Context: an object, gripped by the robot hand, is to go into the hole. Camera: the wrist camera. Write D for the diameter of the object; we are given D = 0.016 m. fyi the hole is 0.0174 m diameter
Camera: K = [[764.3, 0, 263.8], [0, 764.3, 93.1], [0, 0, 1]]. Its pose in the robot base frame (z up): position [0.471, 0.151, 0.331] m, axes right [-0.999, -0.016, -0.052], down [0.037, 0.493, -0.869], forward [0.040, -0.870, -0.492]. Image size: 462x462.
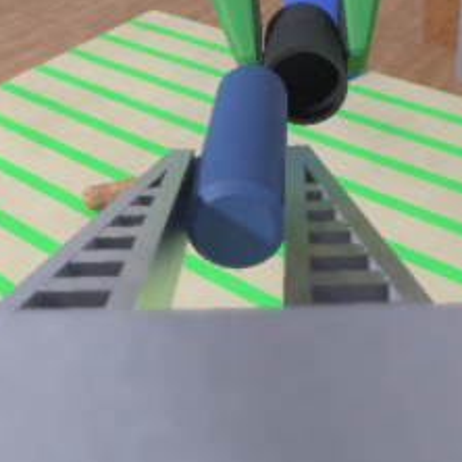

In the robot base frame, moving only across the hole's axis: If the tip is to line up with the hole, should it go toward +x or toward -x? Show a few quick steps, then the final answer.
Move to the right ≈ 12.2 mm, along [-1.00, 0.01, -0.05]
Move further from the camera ≈ -0.2 mm, along [0.05, 0.10, -0.99]
x: 12.2 × -1.0 + -0.2 × 0.05 = -12.2 mm
Answer: -x

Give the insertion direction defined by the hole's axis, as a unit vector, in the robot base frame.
[0.00, -1.00, -0.10]

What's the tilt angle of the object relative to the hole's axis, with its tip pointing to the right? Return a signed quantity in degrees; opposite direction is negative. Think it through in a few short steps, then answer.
Tip at [251, 95]
50 mm back along its center line: [239, 197]
If it were straight, that would be at [241, 215]
The difference has a component of 1.8 px to the left
At about 5.94 px/mm, that's 1.8 / 5.94 = 0.3 mm
Its tail end leans asin(0.3 / 50) = 0° that way
Answer: 0

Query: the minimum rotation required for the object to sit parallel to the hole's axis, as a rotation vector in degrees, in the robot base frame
[-4, 0, 0]

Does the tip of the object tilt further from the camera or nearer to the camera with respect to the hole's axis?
further
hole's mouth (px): [304, 86]
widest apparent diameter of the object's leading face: 54 px
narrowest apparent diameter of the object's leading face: 50 px
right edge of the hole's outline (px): [341, 87]
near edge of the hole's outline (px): [305, 52]
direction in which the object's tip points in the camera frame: [0.03, -0.34, 0.94]
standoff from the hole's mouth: 4.8 mm
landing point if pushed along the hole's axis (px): [252, 87]
